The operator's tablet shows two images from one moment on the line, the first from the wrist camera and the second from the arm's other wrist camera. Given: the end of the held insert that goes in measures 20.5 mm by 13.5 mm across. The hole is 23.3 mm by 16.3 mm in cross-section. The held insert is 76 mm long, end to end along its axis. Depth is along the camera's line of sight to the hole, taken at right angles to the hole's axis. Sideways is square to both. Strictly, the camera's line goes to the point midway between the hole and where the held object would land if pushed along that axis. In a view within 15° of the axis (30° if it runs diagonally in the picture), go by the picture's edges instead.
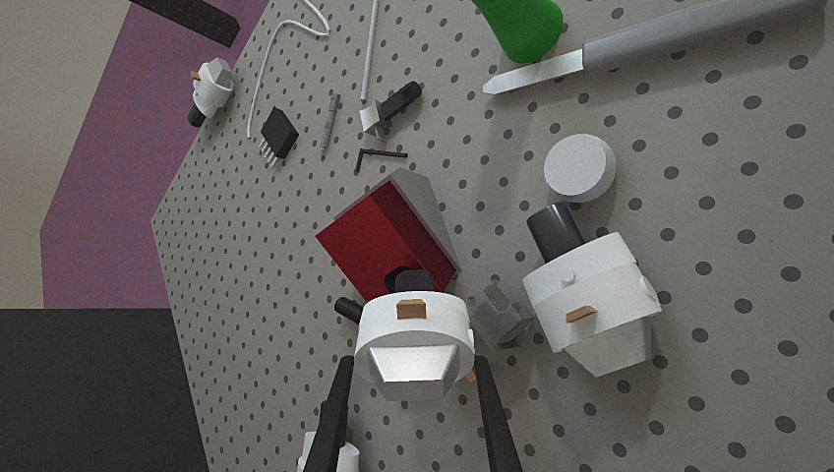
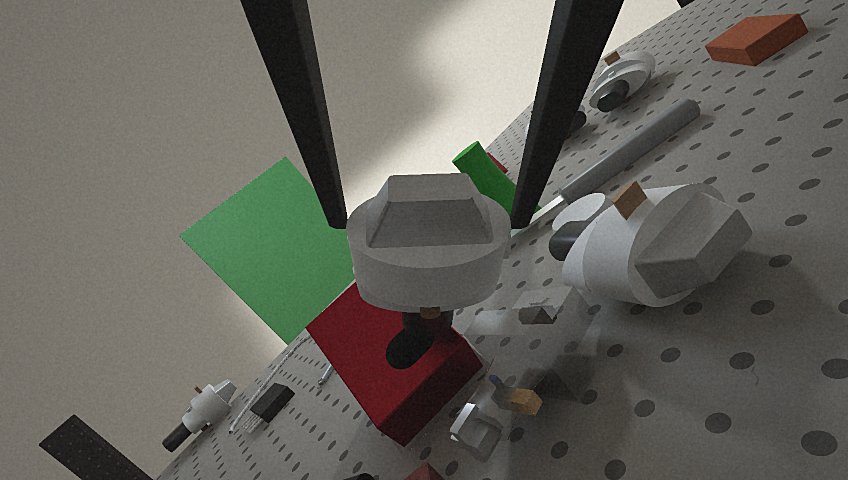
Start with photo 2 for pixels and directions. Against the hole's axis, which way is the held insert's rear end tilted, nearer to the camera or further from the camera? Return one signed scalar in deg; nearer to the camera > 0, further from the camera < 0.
14
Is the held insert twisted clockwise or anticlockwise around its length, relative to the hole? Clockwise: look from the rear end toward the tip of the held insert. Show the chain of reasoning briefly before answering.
Across its tip, its midline runs from (403, 322) to (450, 320)
Matched to the hole, that would run from (408, 335) to (445, 307)
So it's rolled about 37° clockwise
So: Clockwise
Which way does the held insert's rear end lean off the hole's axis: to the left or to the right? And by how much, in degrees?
Right, 16°
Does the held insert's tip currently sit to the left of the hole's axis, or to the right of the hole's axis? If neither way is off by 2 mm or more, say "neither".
Right
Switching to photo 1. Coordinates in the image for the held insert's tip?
(414, 280)
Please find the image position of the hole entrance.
(401, 281)
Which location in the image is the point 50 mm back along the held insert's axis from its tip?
(414, 343)
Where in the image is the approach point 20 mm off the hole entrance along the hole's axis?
(386, 300)
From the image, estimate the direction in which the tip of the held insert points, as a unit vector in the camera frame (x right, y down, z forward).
[0.00, -0.45, 0.89]
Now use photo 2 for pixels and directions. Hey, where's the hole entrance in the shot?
(410, 344)
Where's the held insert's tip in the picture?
(427, 321)
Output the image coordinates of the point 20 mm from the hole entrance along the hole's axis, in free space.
(390, 321)
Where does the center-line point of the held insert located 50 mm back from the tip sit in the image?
(428, 246)
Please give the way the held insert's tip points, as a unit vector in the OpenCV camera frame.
[0.00, 0.62, 0.79]
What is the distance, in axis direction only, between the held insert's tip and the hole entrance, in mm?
5.4 mm
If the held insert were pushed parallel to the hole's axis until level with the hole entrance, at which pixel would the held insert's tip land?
(431, 327)
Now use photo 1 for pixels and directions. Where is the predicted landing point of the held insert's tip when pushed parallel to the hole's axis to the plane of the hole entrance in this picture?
(418, 275)
